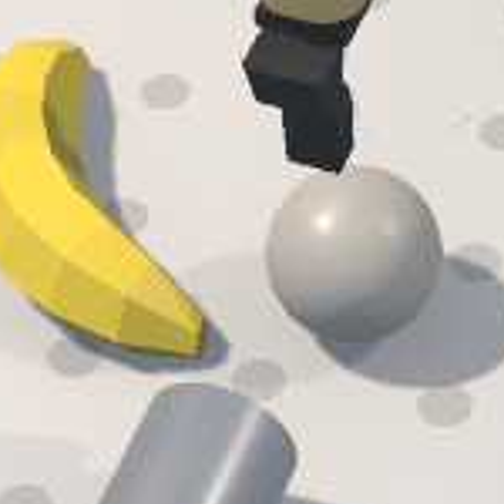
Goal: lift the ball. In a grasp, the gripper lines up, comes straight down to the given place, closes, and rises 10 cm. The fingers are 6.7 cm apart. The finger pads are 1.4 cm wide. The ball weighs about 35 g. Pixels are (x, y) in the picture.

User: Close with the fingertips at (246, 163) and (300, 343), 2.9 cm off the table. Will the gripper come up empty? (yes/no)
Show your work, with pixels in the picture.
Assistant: Way in: clear.
The fingers overlap it by 1.4 cm from their tips.
They meet a corner or a slope.
That's too steep for friction to hold.
Answer: yes
